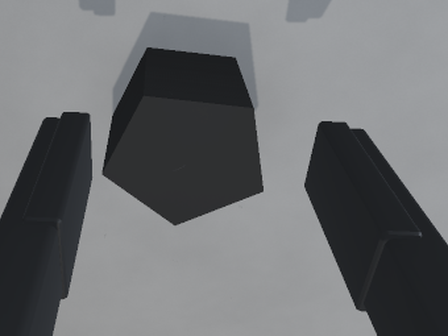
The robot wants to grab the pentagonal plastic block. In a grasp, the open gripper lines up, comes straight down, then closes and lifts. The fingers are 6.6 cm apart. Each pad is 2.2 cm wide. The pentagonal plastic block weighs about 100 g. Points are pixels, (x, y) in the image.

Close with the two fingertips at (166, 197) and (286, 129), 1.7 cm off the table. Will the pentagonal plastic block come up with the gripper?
Yes
